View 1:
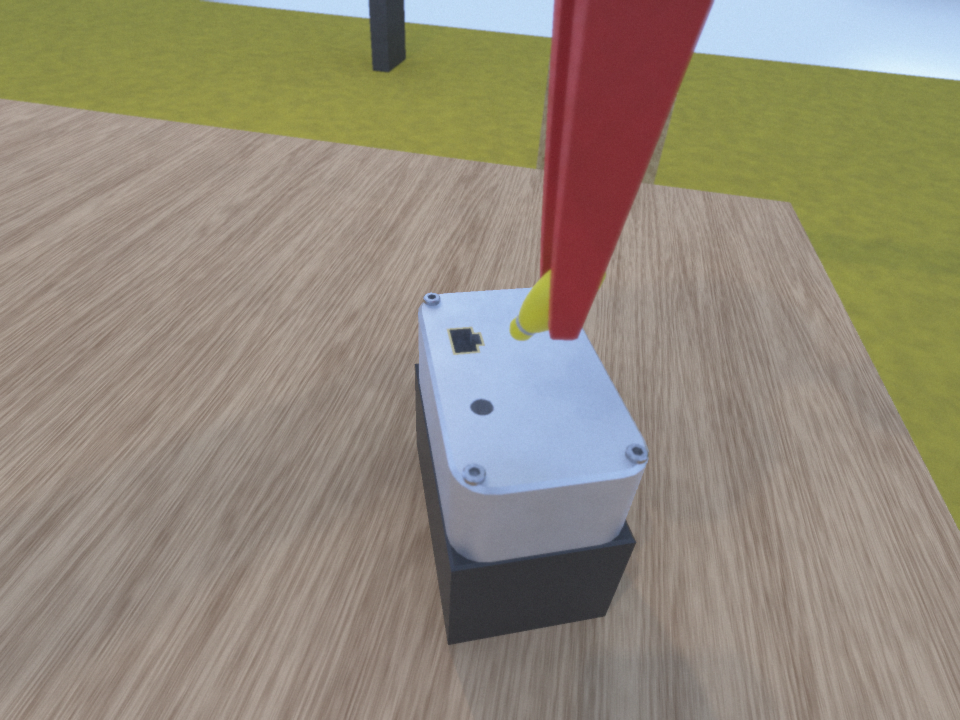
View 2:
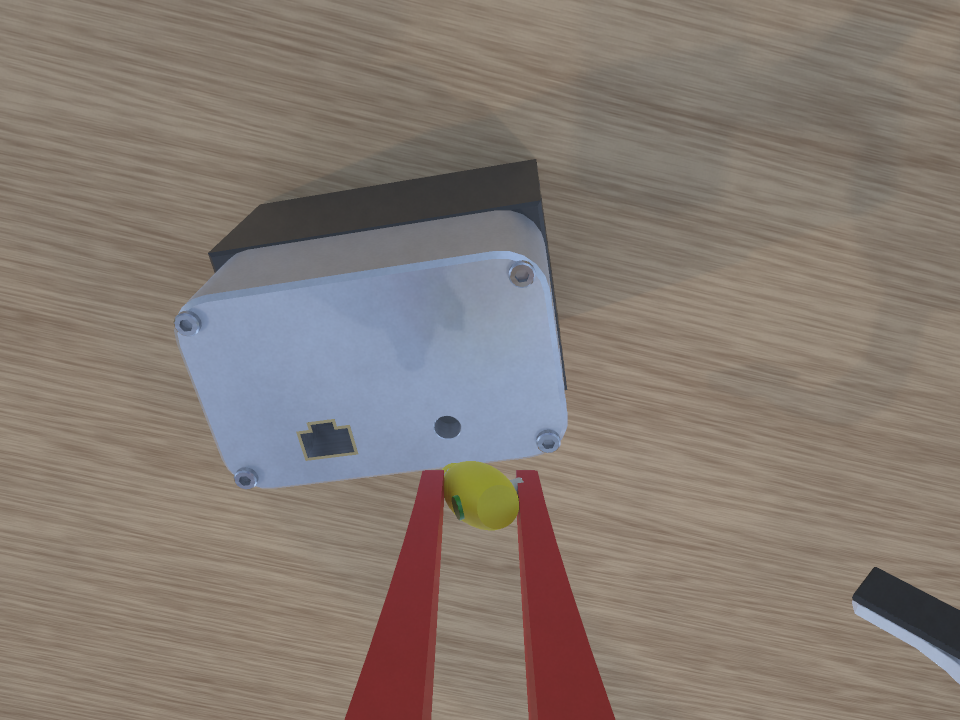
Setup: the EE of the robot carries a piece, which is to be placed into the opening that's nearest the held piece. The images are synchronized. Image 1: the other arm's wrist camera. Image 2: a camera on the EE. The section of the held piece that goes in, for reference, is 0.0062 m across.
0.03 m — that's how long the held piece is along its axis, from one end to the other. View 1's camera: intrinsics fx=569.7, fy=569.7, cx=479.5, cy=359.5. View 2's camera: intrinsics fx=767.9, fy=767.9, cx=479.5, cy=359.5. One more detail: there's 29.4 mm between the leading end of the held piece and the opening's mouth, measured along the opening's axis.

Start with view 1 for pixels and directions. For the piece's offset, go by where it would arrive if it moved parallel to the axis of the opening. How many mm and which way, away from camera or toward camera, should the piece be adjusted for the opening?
2 mm away from the camera.
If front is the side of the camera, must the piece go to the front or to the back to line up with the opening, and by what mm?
To the back, 2 mm.
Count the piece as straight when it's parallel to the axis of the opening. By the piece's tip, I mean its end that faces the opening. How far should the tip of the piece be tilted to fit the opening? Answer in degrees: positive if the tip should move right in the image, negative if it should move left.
+27°
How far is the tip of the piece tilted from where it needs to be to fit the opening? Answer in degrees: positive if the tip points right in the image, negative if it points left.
-27°
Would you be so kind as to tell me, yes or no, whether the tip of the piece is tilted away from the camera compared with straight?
Yes
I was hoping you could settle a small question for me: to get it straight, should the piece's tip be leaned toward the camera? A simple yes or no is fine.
Yes
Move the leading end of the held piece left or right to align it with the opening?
Left
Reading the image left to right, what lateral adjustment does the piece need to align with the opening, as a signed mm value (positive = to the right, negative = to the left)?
-7 mm
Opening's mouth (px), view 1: (482, 406)
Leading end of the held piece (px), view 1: (517, 332)
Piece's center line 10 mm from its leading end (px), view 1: (539, 313)
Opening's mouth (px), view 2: (447, 427)
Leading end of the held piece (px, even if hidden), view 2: (451, 476)
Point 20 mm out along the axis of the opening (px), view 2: (440, 476)
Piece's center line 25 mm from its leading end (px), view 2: (489, 501)
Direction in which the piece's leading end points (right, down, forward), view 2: [-0.30, -0.03, 0.95]
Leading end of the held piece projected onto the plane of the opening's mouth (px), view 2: (460, 403)
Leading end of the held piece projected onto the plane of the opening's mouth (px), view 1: (506, 415)
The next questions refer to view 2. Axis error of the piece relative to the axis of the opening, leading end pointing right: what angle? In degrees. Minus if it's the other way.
-16
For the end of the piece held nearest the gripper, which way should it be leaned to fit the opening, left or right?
left
